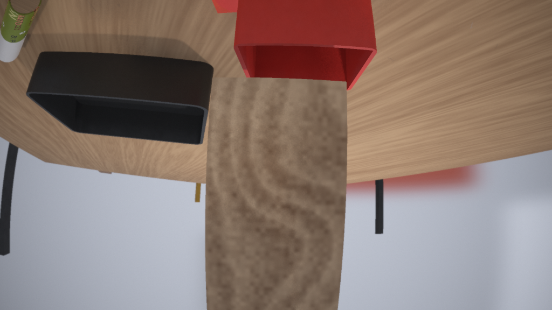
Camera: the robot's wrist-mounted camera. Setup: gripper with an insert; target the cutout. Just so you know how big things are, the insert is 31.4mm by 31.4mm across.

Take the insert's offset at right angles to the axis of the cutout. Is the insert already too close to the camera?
Yes
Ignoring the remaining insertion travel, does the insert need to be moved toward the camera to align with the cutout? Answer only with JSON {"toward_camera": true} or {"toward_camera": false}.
{"toward_camera": false}
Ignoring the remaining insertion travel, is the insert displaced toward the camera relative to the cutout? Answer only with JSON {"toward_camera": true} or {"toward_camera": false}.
{"toward_camera": true}
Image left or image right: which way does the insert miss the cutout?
Image left
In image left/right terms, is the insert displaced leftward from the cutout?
Yes
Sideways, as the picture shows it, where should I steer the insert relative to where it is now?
Further right
